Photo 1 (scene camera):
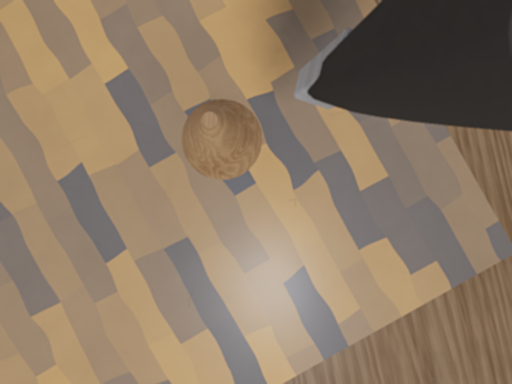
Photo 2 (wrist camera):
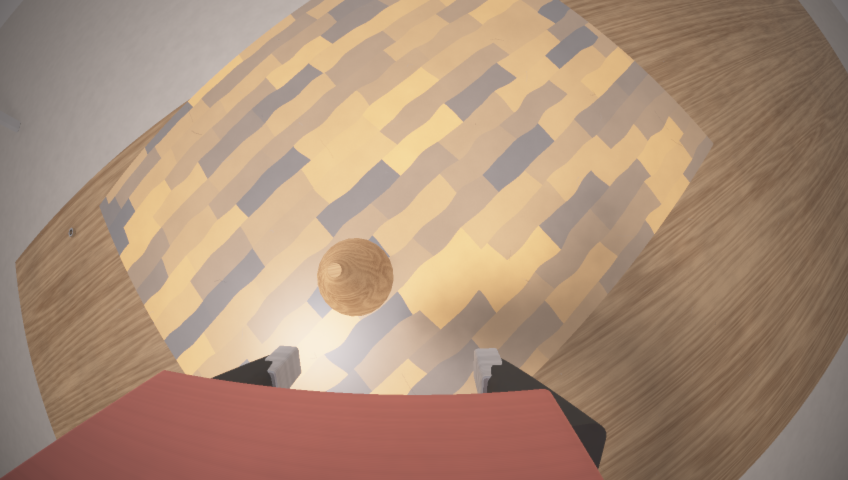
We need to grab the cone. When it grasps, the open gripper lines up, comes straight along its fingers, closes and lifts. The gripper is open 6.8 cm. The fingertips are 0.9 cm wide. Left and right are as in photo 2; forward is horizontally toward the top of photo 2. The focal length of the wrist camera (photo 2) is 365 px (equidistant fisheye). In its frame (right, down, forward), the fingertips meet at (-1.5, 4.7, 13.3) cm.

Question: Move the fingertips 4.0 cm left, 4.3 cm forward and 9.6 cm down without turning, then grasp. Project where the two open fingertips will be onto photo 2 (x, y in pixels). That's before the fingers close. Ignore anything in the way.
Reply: (296, 272) and (395, 272)

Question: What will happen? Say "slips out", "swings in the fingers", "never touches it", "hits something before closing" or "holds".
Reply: holds
